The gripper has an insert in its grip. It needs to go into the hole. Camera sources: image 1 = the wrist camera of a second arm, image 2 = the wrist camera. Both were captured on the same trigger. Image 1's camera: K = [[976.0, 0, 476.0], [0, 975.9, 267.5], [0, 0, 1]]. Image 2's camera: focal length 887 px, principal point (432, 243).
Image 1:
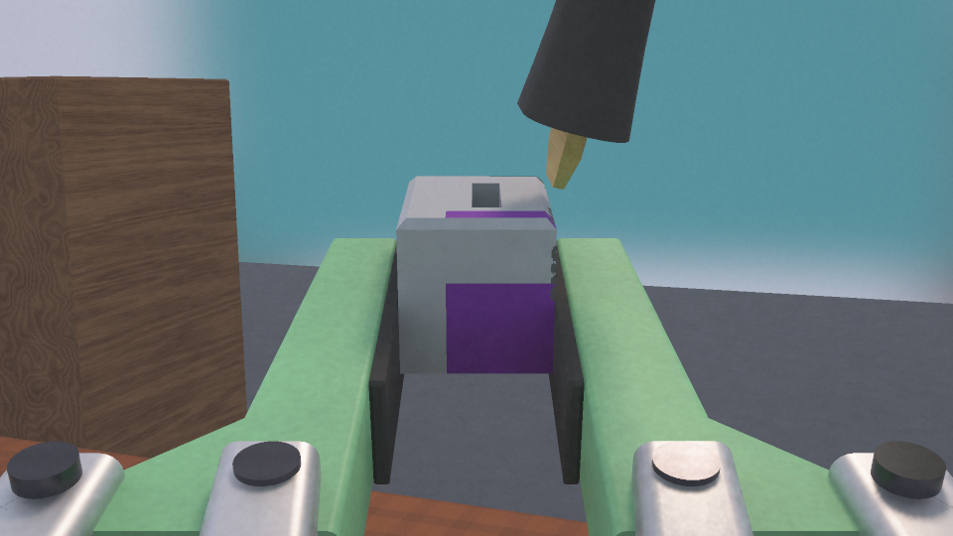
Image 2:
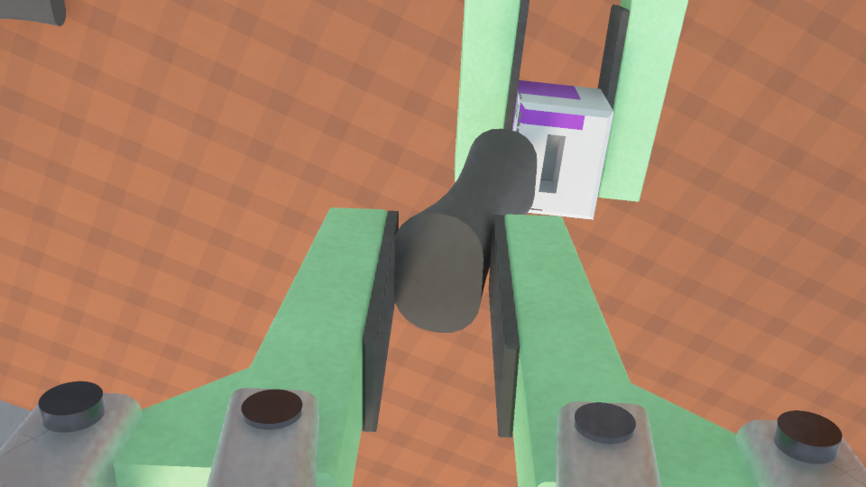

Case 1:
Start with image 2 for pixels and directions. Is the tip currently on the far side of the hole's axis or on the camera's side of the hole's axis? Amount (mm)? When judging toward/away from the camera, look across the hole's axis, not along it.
Camera's side, 2 mm
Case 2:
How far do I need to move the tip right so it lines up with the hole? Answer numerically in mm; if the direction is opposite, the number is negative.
+7
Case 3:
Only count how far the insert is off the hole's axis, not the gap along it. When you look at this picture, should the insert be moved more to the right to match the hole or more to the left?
right
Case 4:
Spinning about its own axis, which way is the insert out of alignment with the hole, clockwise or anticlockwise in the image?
It's out anticlockwise.
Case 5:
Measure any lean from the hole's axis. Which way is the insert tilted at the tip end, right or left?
Right
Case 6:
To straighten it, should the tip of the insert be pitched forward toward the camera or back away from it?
The tip should be pitched forward toward the camera.
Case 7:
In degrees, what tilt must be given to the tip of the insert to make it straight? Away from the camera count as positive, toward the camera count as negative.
-5°
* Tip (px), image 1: (554, 181)
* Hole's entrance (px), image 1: (486, 194)
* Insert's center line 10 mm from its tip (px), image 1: (580, 88)
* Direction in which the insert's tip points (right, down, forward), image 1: [-0.24, 0.92, 0.32]
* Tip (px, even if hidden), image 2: (509, 164)
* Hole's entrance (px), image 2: (552, 164)
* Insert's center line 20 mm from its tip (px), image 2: (483, 203)
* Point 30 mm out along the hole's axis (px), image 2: (573, 236)
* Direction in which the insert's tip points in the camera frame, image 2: [0.26, -0.36, 0.89]
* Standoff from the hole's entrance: 1 mm
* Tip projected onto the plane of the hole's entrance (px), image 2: (509, 161)
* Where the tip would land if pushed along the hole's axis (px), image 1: (554, 193)
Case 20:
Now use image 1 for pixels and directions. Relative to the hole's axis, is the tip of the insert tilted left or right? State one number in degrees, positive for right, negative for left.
-14
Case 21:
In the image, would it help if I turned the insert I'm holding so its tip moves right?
Yes
